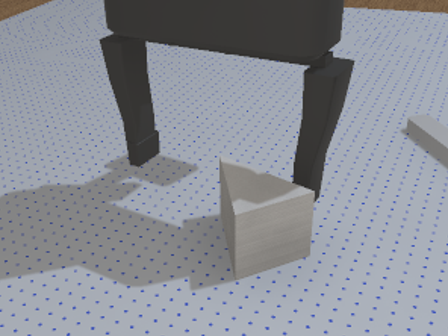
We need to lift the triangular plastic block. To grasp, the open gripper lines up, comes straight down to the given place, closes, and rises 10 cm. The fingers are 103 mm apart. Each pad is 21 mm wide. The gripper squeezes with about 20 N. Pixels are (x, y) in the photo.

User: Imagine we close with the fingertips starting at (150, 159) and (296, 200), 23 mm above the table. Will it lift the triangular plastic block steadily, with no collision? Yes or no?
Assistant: No
